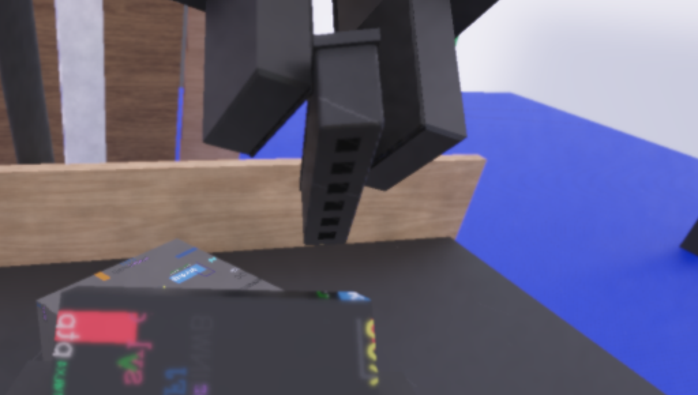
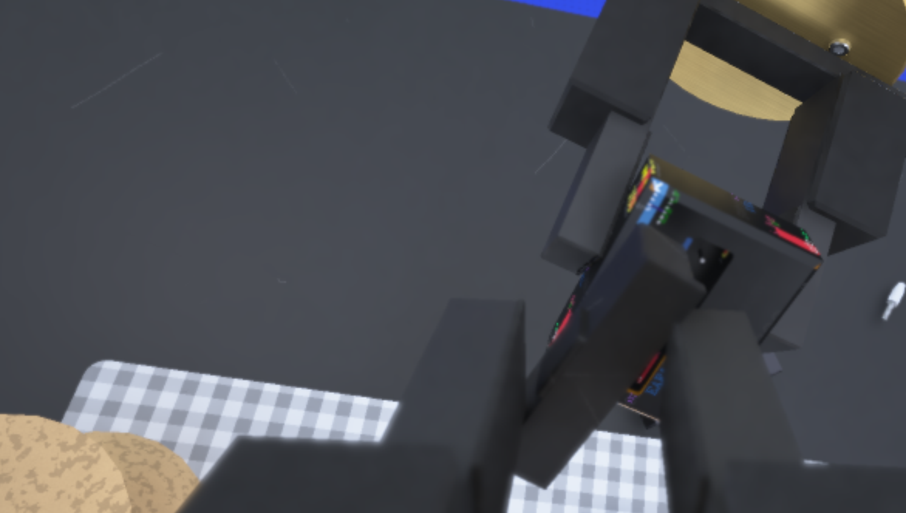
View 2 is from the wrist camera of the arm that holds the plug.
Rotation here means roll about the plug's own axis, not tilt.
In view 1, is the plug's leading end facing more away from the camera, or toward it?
Toward
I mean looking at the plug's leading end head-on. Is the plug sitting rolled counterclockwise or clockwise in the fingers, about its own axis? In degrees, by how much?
30 degrees counterclockwise
